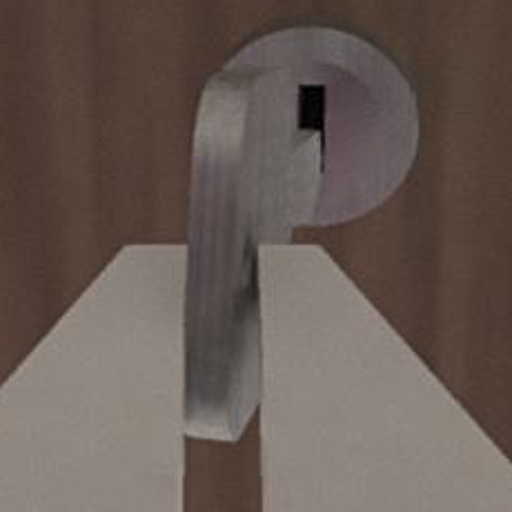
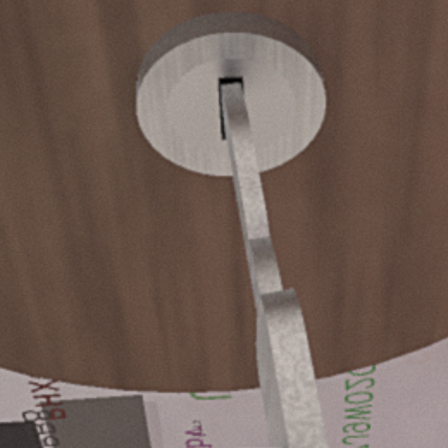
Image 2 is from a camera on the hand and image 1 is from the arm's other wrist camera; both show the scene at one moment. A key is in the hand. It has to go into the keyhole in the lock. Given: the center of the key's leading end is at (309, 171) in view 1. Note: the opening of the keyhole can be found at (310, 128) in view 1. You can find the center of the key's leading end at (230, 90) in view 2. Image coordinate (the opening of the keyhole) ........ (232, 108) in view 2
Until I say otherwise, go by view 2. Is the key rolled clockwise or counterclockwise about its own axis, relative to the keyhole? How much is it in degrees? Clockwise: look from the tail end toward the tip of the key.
0°
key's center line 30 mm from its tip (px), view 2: (276, 343)
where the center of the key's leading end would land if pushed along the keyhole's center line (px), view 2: (230, 81)
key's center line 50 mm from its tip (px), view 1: (216, 263)
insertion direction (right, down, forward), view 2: [-0.09, -0.70, 0.71]
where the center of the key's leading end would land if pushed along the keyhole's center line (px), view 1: (310, 164)
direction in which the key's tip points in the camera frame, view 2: [-0.19, -0.87, 0.45]

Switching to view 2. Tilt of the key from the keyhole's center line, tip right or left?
left

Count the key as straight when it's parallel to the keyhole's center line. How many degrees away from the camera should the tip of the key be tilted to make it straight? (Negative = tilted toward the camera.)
18°
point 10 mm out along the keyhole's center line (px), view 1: (307, 170)
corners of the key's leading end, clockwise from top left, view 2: (220, 85), (240, 83), (240, 95), (221, 98)
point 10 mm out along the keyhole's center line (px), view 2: (235, 168)

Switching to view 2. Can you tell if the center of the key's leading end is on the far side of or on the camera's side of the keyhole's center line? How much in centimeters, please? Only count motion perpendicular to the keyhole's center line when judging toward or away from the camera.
camera's side, 0.40 cm
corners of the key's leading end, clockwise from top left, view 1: (299, 157), (321, 159), (319, 185), (298, 183)
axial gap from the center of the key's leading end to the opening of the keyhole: 0.16 cm

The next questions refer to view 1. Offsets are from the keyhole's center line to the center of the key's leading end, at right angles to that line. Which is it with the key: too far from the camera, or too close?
Too far from the camera, 4.0 mm.
